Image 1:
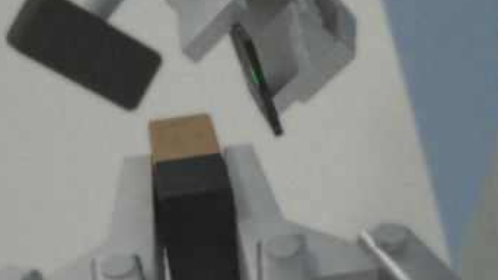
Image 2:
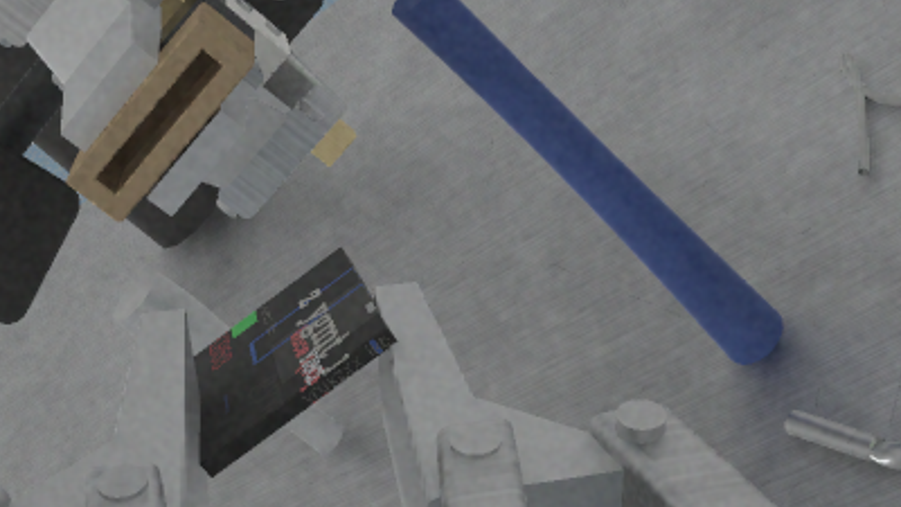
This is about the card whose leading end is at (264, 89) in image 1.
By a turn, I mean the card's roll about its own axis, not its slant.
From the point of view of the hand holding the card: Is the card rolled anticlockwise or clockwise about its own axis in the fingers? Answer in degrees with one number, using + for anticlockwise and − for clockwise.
30
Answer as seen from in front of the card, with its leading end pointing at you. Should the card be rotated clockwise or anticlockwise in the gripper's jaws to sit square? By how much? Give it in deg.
Anticlockwise, 30°
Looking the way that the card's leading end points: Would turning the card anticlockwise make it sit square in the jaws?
No
